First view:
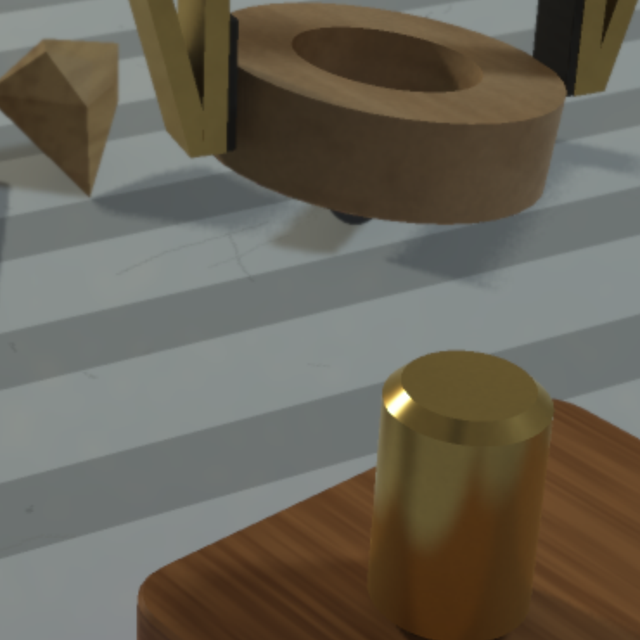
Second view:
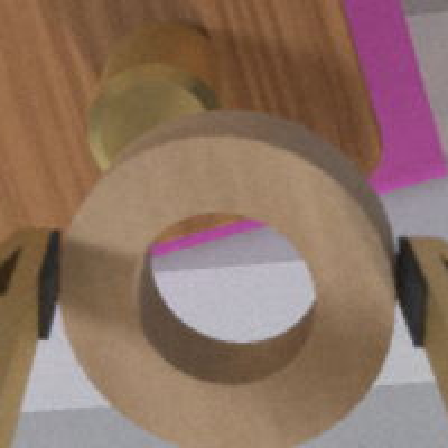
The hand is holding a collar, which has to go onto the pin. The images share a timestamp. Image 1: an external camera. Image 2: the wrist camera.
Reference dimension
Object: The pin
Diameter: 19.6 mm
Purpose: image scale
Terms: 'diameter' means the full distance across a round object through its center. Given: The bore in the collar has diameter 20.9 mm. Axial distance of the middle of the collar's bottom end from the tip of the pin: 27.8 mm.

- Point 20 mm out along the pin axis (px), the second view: (147, 181)
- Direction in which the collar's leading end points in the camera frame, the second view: [0.17, -0.20, 0.96]
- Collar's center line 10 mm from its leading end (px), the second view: (224, 295)
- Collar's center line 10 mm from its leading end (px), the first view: (385, 67)
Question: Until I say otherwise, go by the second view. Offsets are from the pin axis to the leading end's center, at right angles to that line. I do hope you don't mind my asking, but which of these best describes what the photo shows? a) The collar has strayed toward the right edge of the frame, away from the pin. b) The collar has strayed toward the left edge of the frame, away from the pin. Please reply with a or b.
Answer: a
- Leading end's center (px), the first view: (368, 152)
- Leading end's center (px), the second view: (235, 262)
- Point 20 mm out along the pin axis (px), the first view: (484, 229)
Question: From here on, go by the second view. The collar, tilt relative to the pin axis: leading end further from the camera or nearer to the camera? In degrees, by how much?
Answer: Nearer, 1 degree
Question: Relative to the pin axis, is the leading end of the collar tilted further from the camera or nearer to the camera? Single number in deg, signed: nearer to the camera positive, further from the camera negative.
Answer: 1
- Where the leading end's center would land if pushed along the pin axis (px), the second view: (234, 185)
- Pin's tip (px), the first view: (468, 384)
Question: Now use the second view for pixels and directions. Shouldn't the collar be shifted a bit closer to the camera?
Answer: Yes
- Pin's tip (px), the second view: (155, 134)
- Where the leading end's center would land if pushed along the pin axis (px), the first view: (353, 369)
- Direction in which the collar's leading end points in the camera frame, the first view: [-0.13, 0.92, 0.36]
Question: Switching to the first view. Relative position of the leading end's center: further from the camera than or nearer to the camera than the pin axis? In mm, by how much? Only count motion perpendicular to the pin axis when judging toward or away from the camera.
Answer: Further, 0.6 mm
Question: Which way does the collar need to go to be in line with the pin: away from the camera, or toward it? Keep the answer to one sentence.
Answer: It needs to go toward the camera.
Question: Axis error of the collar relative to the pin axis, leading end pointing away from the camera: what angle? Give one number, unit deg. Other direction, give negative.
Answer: -4
